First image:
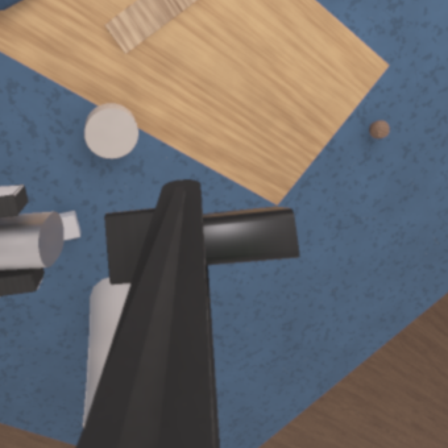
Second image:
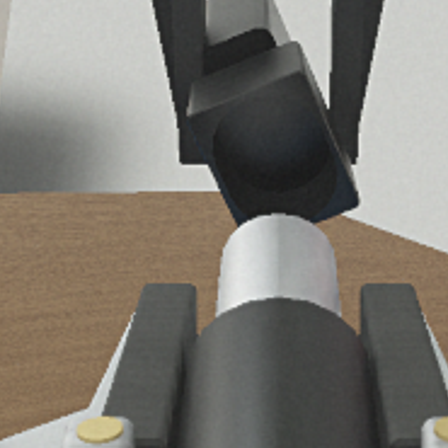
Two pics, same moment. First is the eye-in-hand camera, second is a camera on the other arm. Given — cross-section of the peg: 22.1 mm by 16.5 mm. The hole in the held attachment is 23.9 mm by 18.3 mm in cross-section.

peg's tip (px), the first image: (52, 238)
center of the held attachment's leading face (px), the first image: (118, 244)
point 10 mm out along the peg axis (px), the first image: (79, 236)
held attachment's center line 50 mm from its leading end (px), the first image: (275, 229)
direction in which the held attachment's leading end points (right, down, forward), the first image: [-0.99, 0.12, 0.12]
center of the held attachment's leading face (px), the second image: (275, 162)
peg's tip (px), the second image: (278, 282)
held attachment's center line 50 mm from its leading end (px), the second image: (266, 66)
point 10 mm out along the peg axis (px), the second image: (278, 250)
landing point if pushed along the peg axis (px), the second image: (274, 233)
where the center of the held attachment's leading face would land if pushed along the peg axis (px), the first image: (42, 248)
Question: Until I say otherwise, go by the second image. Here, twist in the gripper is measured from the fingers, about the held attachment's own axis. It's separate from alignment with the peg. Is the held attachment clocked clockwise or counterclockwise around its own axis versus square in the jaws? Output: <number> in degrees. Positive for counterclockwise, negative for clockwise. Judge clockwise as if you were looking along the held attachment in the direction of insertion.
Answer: -22.6
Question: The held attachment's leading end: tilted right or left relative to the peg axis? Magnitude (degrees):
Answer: right, 2.2 deg
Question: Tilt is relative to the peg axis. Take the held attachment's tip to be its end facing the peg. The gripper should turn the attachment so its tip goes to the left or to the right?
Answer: So the tip goes to the left.
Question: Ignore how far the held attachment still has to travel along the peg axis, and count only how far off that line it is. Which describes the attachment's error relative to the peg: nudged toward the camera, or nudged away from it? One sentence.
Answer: It's nudged toward the camera.
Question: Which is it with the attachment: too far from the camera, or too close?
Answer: Too close to the camera, 8.0 mm.
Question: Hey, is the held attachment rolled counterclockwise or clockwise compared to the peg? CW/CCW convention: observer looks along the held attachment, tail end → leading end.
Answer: clockwise
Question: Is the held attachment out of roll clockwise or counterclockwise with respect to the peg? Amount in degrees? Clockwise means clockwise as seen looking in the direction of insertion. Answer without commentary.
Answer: clockwise, 22.6 deg
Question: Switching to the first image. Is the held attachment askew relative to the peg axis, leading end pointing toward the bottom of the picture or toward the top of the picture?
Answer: down
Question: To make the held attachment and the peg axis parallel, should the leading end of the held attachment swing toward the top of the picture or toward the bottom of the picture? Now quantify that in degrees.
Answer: up, 1.8 deg
